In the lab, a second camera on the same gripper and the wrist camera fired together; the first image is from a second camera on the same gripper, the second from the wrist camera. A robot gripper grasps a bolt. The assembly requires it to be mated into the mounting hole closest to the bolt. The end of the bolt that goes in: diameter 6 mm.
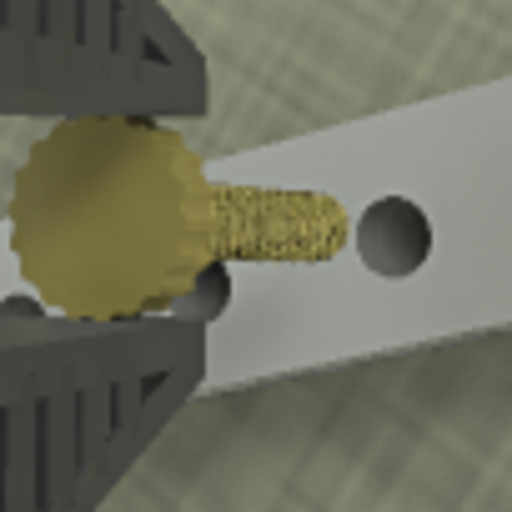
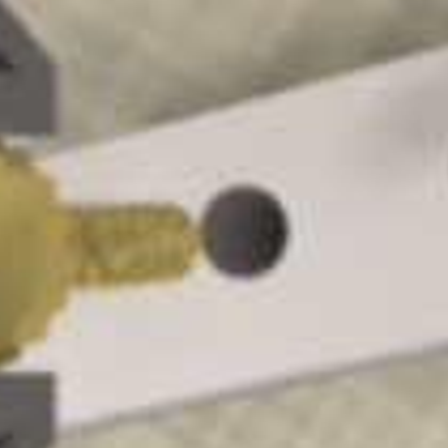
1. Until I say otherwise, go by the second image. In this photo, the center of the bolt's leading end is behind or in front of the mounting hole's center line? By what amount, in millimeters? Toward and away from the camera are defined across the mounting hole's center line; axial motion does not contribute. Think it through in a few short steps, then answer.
The second image: tip at (164, 243), mounting hole at (243, 232)
The first image: tip at (318, 227), mounting hole at (393, 237)
Let g be the gap along the axis, d the offset away from the second image's camera, and s the offset downward in the second image
s ≈ 0.9 mm
In the second image it looks 5.6 mm out along the axis: 0.34 g + 0.94 d - 0.01 s = 5.6
In the first image it looks 6.1 mm out along the axis: 0.4 g - 0.92 d - 0.04 s = 6.1
Solving: g = 15.9 mm, d = 0.2 mm
Final answer: 0.2 mm behind
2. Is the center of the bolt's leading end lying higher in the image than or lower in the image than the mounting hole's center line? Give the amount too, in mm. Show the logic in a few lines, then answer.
Tip at (164, 243), mounting hole at (243, 232)
Gap along the axis ≈ 16.0 mm
Pushed straight in, it lands at (240, 244)
Its miss has a component of 12.0 px toward the bottom of the picture
Scale that way ≈ 12.95 px/mm
Offset = 12.0 / 12.95 = 0.9 mm
Final answer: 0.9 mm lower
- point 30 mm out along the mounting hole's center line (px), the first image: (238, 239)
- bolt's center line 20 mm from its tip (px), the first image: (204, 222)
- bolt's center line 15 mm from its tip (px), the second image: (78, 247)
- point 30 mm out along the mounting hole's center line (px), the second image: (88, 227)
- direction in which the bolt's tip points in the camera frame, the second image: [0.43, -0.01, 0.90]
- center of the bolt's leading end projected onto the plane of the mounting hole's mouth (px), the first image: (395, 227)
